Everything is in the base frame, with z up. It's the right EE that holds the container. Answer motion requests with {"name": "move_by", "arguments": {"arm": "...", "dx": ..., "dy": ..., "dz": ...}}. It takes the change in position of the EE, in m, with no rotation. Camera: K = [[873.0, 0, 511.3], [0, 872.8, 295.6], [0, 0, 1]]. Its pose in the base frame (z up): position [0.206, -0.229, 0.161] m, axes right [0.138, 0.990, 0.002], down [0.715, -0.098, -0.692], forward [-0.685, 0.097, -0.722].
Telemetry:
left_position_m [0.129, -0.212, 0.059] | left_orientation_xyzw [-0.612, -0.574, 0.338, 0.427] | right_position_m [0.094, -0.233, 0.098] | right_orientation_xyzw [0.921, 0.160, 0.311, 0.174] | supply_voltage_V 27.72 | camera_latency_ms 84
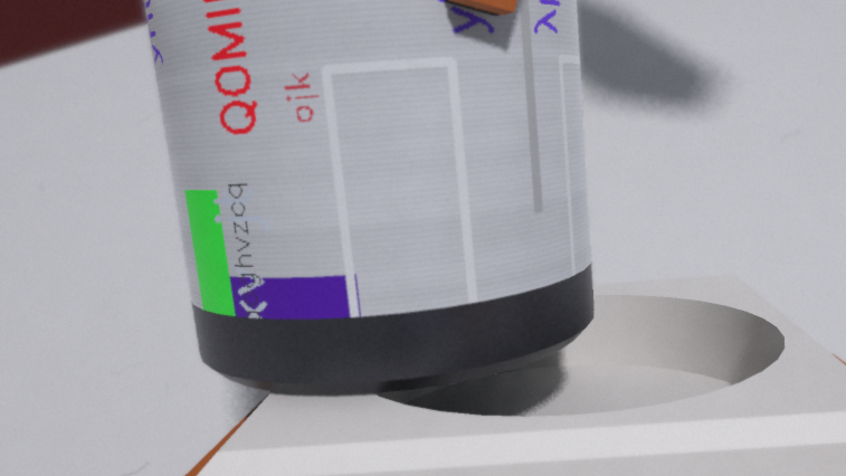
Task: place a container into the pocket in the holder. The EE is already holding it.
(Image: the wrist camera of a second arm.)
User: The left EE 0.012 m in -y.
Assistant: {"name": "move_by", "arguments": {"arm": "left", "dx": 0.000, "dy": -0.012, "dz": 0.000}}
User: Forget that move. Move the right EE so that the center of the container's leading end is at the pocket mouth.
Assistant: {"name": "move_by", "arguments": {"arm": "right", "dx": 0.010, "dy": 0.022, "dz": 0.006}}
